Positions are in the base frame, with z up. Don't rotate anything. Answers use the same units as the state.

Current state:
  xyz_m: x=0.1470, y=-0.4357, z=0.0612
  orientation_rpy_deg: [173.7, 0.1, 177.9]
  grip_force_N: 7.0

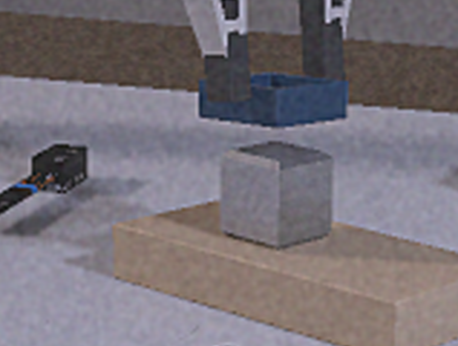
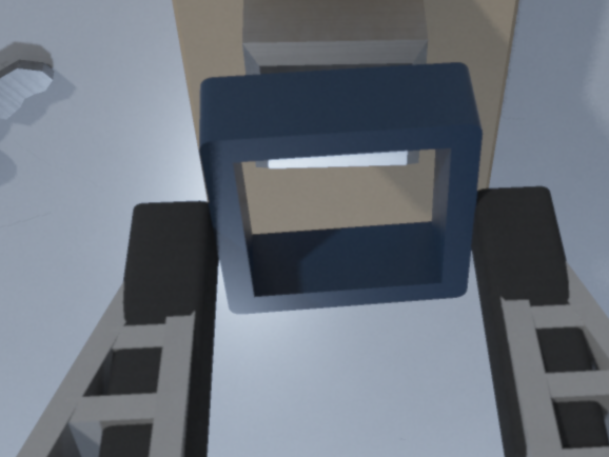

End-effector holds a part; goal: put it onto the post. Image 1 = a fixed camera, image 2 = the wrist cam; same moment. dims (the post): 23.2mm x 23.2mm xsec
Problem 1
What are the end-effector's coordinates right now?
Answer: x=0.1470, y=-0.4357, z=0.0612
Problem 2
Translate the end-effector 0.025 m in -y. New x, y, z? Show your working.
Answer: Now at x=0.1470, y=-0.4357, z=0.0612
Move by x=0.0000, y=-0.0250, z=0.0000
x: 0.1470 + 0.0000 = 0.1470
y: -0.4357 - 0.0250 = -0.4607
z: 0.0612 + 0.0000 = 0.0612
Answer: x=0.1470, y=-0.4607, z=0.0612
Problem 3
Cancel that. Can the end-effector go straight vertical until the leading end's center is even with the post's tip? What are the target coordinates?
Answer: x=0.1470, y=-0.4357, z=0.0518
